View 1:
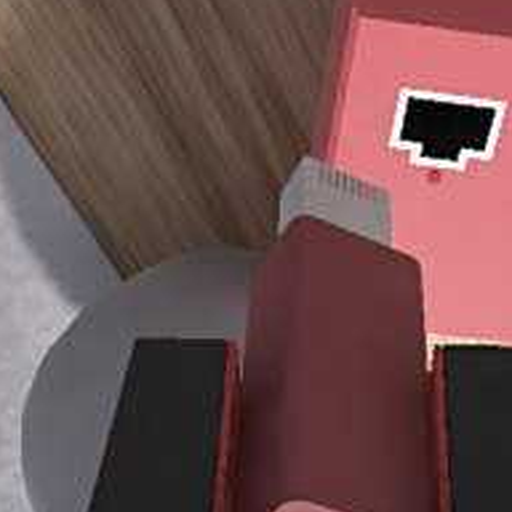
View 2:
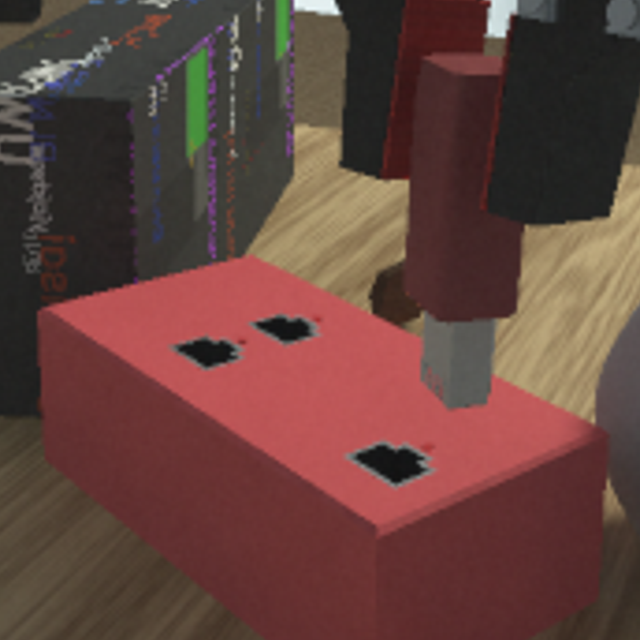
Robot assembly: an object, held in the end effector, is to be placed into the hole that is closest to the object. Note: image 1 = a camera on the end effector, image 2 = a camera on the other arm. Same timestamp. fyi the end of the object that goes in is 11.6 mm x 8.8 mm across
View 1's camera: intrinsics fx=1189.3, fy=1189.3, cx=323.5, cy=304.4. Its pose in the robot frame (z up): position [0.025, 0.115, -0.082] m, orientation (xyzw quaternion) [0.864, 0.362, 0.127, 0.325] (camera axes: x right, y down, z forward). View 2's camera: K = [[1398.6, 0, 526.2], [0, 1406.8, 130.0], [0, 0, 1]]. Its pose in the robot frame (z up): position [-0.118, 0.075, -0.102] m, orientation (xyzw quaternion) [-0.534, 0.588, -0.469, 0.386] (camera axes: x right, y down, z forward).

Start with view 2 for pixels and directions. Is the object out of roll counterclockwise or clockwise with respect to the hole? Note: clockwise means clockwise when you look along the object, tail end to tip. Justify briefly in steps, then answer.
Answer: Across its tip, its midline runs from [426, 396] to [477, 390]
Matched to the hole, that would run from [431, 399] to [472, 387]
So it's rolled about 19° clockwise
Answer: clockwise

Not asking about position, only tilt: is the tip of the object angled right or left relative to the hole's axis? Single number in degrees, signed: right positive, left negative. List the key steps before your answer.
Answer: Tip at [452, 393]
50 mm back along its center line: [475, 82]
If it were straight, that would be at [463, 84]
The difference has a component of 11.9 px right
At about 6.67 px/mm, that's 11.9 / 6.67 = 1.8 mm
Its tail end leans asin(1.8 / 50) = 2° that way, so its tip points left
Answer: -2

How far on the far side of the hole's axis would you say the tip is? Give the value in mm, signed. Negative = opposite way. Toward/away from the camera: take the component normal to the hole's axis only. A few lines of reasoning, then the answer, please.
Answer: View 2: tip at [452, 393], hole at [389, 463]
View 1: tip at [335, 191], hole at [447, 124]
Let g be the gap along the axis, d the offset away from view 2's camera, and s the offset to the right in view 2
s ≈ 10.0 mm
In view 2 it looks 10.8 mm out along the axis: 0.88 g + 0.48 d - 0.01 s = 10.8
In view 1 it looks -14.4 mm across the axis (right is positive): 0.52 d - 0.86 s = -14.4
Solving: g = 18.5 mm, d = -11.2 mm
Answer: -11.2

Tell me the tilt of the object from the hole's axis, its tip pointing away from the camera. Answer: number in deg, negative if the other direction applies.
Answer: -3
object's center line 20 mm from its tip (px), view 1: [334, 305]
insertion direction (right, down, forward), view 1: [0.02, -0.65, 0.76]
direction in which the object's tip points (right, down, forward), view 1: [0.01, -0.70, 0.72]
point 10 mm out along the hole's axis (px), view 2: [390, 409]
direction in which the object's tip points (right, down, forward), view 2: [-0.08, 0.97, 0.22]
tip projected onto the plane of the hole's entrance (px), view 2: [448, 499]
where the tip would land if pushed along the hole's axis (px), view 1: [336, 110]

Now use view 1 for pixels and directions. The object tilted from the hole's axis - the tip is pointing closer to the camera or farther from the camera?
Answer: closer

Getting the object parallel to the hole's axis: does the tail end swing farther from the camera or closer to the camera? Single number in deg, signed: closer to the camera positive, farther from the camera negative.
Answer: 3
